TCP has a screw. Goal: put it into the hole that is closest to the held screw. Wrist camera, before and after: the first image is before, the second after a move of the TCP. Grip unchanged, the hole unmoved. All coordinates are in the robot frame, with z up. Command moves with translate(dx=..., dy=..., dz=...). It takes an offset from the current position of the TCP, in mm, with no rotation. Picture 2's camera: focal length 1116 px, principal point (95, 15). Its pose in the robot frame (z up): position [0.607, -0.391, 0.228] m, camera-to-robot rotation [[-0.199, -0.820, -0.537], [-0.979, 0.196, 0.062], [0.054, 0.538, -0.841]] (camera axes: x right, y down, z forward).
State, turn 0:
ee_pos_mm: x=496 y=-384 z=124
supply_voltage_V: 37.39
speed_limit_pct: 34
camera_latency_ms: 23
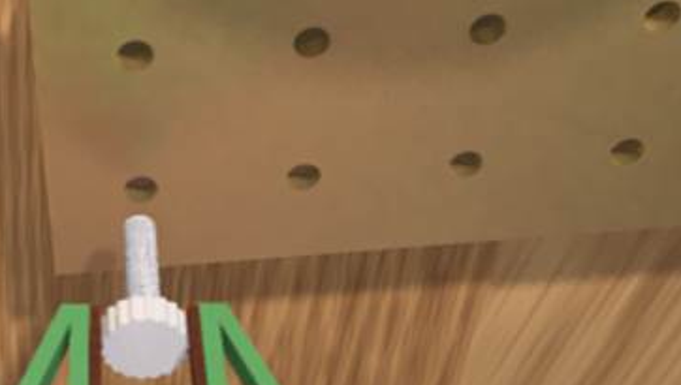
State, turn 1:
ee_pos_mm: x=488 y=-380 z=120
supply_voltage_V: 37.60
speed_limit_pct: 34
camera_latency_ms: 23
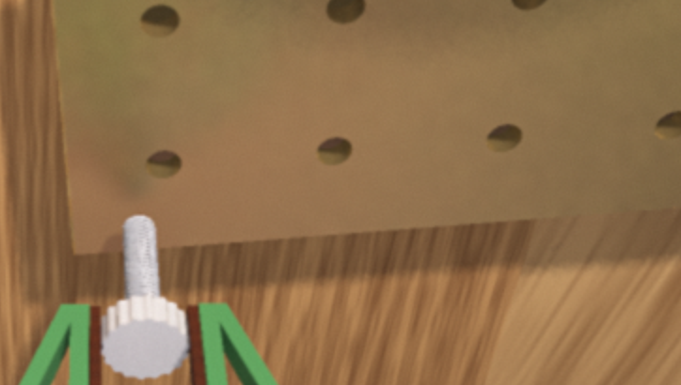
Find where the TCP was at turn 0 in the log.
x=496 y=-384 z=124
